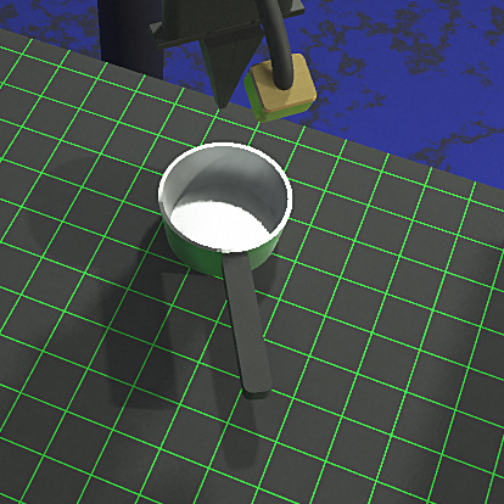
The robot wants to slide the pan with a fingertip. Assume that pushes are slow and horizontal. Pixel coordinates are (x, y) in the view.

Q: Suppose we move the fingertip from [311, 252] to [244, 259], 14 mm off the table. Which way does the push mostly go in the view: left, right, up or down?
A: left

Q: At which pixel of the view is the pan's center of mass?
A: [225, 226]

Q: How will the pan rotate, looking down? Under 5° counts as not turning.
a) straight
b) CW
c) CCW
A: b
